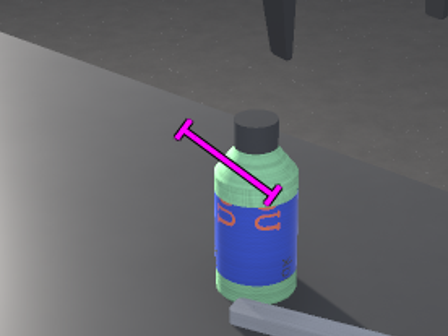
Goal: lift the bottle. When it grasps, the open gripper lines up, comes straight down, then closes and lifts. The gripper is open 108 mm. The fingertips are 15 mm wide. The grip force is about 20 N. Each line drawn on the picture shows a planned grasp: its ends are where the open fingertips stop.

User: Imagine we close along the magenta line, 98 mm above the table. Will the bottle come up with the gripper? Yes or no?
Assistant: No
